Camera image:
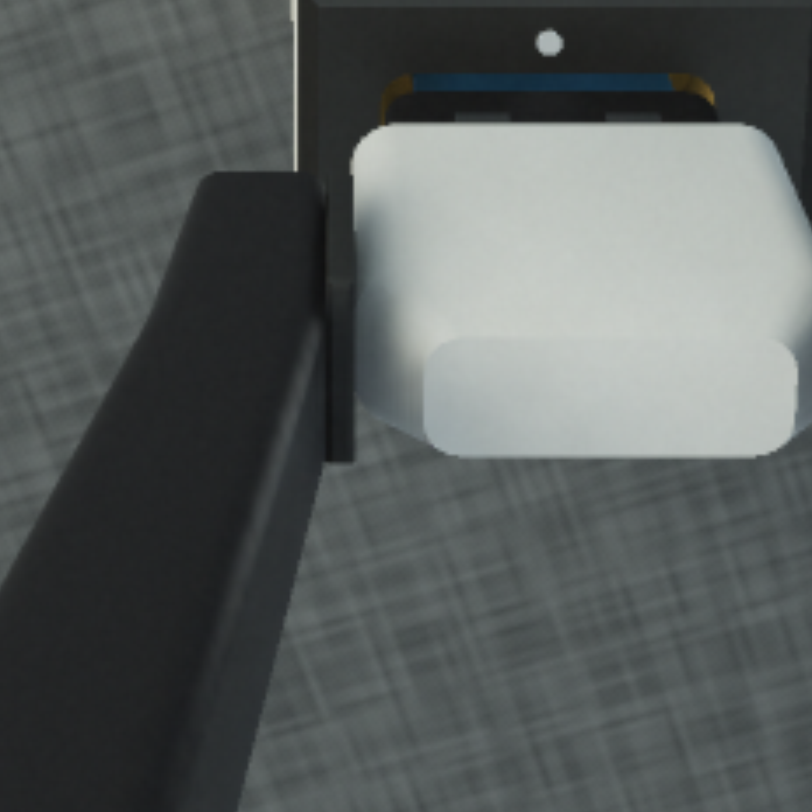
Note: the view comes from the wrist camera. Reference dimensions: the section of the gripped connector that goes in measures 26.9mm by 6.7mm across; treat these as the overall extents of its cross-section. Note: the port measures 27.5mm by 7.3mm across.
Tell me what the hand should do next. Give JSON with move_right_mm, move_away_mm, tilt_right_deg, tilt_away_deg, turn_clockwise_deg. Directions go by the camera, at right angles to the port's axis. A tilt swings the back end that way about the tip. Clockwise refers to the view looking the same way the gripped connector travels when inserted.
{"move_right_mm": 0.0, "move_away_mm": 0.0, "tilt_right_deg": 0, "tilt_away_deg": 0, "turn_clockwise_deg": 0}
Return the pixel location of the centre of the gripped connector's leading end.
x=550, y=128
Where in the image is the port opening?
x=547, y=114
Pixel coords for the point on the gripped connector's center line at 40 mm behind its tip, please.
x=608, y=391
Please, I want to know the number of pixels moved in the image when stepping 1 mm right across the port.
12.2
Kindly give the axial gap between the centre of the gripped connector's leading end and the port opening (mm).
2.7 mm
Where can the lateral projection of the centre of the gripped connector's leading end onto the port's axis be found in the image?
x=550, y=128
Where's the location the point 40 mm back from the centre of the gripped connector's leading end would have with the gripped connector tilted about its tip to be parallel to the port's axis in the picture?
x=611, y=394
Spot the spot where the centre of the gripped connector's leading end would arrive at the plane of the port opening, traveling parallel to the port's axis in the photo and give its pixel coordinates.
x=547, y=114
